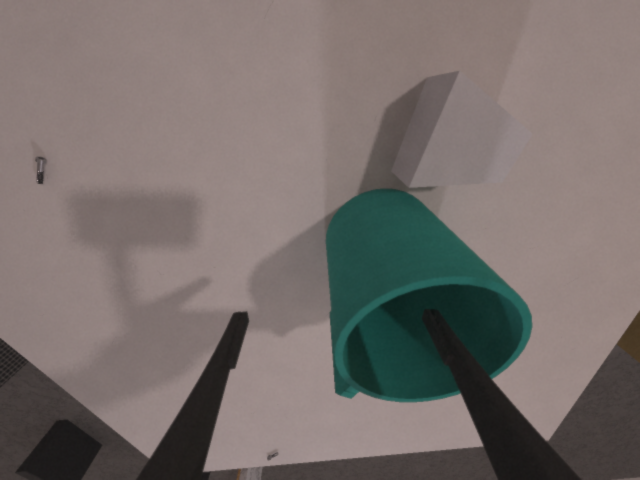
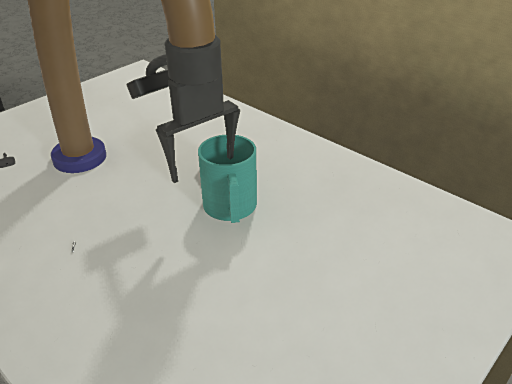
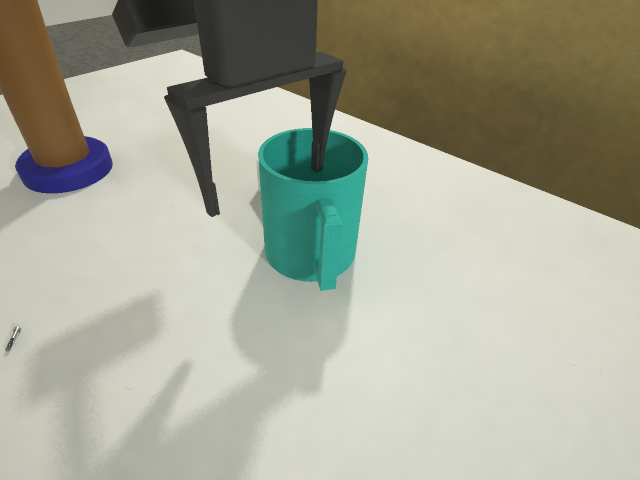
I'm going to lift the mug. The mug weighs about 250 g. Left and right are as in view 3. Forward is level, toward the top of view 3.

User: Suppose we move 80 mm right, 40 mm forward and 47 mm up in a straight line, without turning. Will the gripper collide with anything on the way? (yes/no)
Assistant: yes
